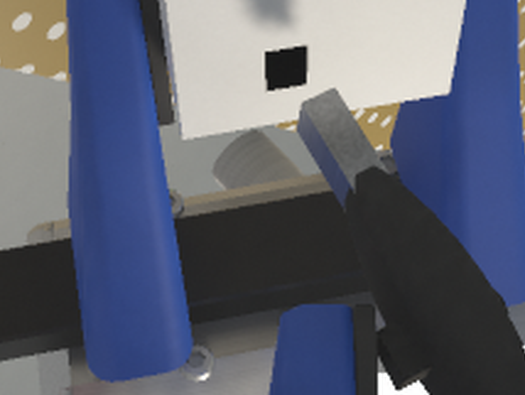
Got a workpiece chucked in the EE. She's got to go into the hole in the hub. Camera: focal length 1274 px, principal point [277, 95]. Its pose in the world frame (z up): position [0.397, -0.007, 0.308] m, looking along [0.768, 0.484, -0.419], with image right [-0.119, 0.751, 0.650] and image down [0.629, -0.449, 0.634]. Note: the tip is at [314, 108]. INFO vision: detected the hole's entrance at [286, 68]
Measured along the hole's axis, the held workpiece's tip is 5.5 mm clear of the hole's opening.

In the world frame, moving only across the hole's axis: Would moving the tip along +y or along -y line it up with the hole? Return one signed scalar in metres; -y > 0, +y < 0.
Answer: +0.002
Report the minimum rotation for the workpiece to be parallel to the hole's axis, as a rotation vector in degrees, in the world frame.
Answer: [19, -6, -4]
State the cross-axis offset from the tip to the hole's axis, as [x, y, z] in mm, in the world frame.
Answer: [0.3, -1.5, -0.9]
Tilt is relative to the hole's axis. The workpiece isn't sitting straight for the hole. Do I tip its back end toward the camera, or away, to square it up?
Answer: Toward
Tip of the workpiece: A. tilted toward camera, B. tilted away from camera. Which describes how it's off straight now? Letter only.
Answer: A
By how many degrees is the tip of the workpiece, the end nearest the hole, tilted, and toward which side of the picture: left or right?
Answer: 15° to the left
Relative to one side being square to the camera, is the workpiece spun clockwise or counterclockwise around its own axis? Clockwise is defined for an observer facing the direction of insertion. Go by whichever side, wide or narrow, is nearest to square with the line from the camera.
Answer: Clockwise
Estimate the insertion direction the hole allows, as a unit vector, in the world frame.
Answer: [-0.05, 0.48, -0.88]
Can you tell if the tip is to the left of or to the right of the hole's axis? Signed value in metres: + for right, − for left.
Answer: +0.002
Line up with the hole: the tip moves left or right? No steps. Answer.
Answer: Left
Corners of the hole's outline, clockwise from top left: [266, 52], [306, 45], [305, 84], [267, 90]
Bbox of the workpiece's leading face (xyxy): [295, 86, 334, 129]
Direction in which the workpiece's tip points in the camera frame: [-0.48, -0.80, 0.36]
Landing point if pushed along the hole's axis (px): [303, 65]
